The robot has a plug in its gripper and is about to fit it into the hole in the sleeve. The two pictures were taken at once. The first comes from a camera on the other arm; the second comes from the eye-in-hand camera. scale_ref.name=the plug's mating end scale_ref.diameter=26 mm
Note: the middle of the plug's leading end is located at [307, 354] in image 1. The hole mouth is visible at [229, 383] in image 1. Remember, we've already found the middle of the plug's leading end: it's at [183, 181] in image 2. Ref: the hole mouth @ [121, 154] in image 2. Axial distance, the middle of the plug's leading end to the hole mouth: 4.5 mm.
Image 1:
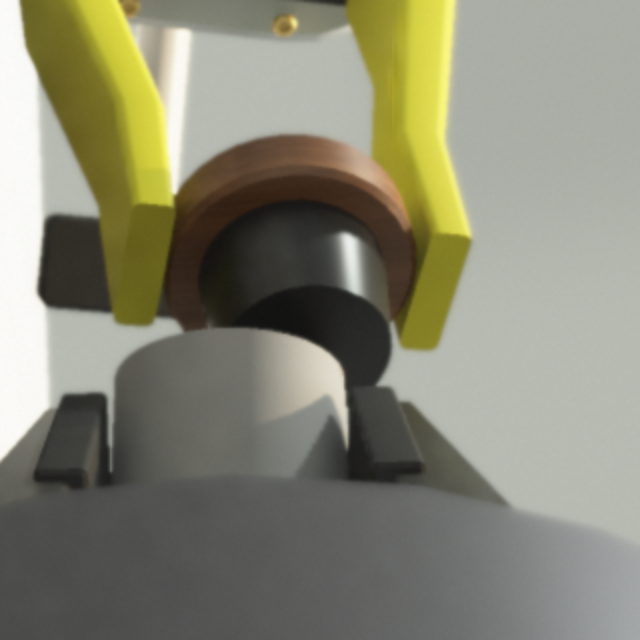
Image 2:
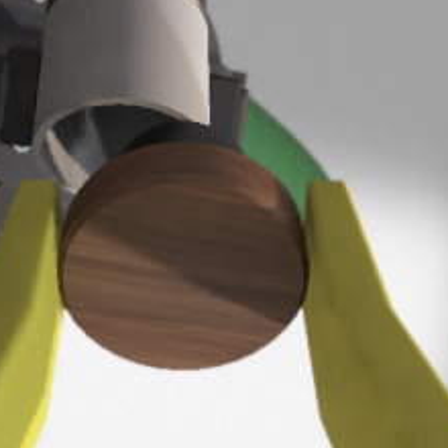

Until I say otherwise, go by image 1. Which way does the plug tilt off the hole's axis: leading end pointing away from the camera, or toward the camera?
toward
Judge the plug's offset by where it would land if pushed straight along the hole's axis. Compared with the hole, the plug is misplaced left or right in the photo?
Right
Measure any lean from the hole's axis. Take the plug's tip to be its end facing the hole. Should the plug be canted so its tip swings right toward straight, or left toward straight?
Left
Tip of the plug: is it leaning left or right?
Right.
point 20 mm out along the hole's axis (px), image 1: [227, 251]
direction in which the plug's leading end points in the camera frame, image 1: [0.08, 0.54, -0.84]
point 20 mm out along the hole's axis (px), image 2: [118, 258]
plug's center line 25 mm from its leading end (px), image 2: [183, 275]
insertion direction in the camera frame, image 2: [0.00, -0.84, 0.54]
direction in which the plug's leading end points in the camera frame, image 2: [0.00, -0.57, 0.82]
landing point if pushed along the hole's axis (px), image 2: [183, 158]
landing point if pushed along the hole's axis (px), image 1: [308, 385]
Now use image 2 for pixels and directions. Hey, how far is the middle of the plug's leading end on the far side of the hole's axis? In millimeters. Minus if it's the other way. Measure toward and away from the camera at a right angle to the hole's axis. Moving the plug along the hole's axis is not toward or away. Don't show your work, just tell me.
+1
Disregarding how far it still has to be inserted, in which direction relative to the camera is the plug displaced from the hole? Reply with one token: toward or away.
away
